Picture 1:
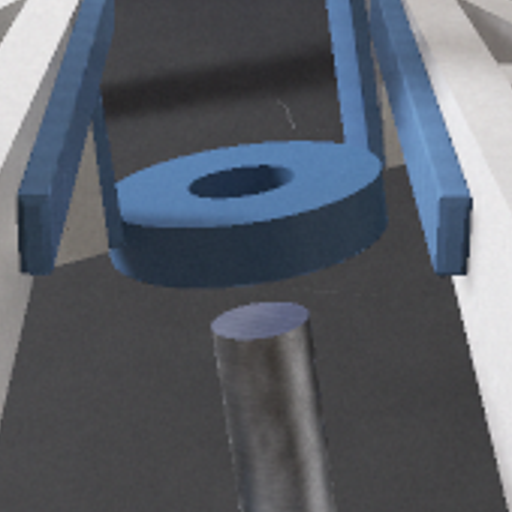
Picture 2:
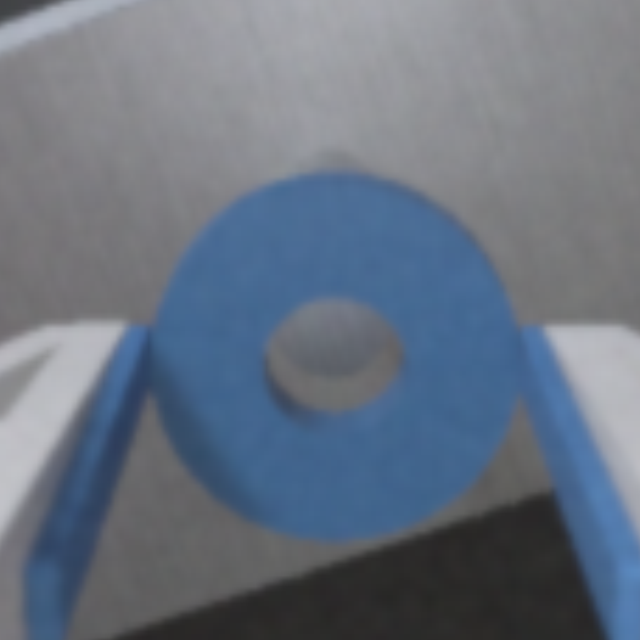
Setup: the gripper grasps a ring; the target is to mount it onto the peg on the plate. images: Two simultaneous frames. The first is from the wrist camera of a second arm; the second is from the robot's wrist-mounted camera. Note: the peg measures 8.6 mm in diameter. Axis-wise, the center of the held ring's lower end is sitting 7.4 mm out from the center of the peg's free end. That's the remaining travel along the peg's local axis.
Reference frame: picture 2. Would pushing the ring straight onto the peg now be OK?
Yes. It's lined up and straight, so push it straight on.
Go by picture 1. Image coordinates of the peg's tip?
(260, 320)
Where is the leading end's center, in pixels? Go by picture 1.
(249, 239)
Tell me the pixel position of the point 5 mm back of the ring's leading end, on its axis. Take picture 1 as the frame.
(241, 184)
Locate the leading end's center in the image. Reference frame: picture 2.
(334, 346)
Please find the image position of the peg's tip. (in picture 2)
(331, 320)
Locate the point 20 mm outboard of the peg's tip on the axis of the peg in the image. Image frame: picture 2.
(332, 405)
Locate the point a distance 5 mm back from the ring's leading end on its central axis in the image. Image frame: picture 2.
(334, 367)
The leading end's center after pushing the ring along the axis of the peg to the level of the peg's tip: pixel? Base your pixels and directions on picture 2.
(334, 318)
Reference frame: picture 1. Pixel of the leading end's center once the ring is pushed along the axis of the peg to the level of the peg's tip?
(261, 319)
